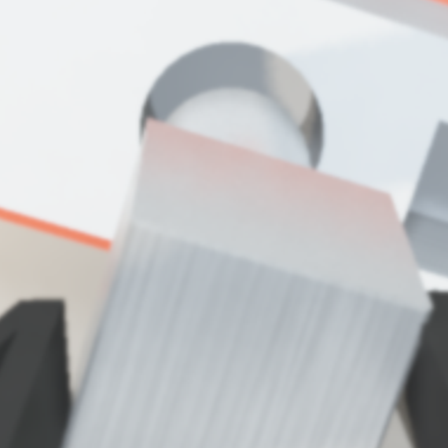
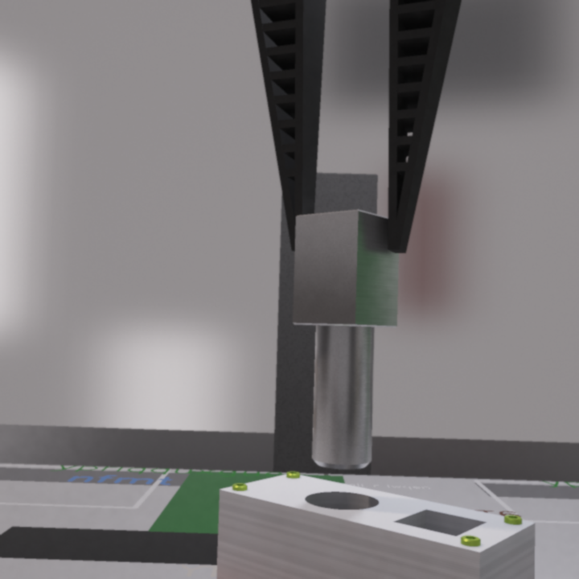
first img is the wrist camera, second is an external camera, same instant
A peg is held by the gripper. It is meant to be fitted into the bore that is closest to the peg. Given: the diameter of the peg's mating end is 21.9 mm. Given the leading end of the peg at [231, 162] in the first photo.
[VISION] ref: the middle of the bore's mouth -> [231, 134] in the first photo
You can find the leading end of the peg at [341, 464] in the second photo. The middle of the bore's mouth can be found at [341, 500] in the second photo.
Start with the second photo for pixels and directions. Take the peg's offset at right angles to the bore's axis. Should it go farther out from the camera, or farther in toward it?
Farther out from the camera, 0.8 mm.
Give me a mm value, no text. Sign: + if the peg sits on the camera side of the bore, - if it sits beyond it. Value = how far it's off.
0.8
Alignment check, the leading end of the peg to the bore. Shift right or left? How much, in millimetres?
0.5 mm right
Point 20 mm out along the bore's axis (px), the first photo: [232, 167]
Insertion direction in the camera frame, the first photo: [-0.06, -0.39, 0.92]
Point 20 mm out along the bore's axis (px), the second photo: [343, 445]
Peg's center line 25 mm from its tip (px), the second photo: [343, 396]
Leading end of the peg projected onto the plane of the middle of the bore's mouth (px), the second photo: [340, 500]
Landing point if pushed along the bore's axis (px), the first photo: [230, 140]
